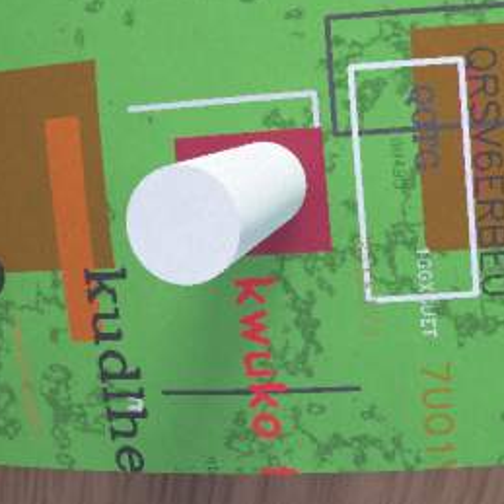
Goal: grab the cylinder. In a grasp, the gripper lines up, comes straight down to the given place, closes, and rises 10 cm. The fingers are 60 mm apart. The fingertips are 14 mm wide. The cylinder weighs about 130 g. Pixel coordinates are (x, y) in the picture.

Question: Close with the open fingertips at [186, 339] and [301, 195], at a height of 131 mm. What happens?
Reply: The fingers miss it, and close on air.
